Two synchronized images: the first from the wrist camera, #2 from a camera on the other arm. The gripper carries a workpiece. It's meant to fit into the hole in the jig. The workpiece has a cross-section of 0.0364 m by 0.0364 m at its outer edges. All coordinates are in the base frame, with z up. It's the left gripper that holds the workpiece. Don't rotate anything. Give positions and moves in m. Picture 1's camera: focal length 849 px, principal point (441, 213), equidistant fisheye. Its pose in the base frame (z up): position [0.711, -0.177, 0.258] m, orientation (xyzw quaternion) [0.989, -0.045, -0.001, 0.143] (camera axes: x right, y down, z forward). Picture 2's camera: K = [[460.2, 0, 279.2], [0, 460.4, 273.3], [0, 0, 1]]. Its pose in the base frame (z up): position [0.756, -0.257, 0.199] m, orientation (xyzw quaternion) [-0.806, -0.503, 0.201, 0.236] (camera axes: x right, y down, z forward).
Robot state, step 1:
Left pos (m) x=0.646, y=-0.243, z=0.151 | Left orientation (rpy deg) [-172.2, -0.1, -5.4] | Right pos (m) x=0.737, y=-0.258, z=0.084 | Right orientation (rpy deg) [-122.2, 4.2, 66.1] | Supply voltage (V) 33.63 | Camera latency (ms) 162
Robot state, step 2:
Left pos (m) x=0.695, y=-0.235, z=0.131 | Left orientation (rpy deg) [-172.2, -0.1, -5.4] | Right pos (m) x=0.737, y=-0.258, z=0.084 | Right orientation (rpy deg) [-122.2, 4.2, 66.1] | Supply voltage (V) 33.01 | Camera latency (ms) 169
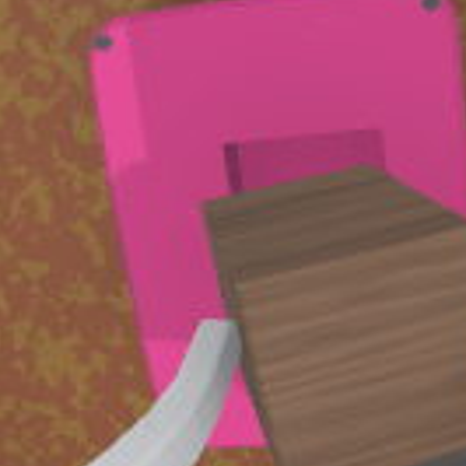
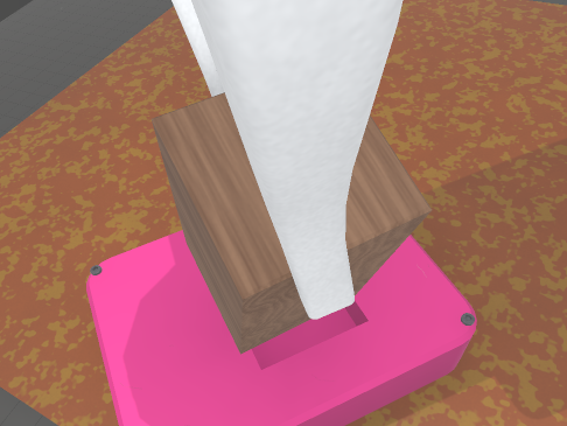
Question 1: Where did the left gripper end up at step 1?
x=0.646, y=-0.243, z=0.151
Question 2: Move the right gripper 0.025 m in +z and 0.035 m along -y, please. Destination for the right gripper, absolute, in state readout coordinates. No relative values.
x=0.737, y=-0.293, z=0.109
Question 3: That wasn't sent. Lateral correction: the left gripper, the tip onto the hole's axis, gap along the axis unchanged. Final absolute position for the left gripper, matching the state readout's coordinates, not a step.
x=0.695, y=-0.230, z=0.131
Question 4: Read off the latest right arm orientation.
[-122.2, 4.2, 66.1]
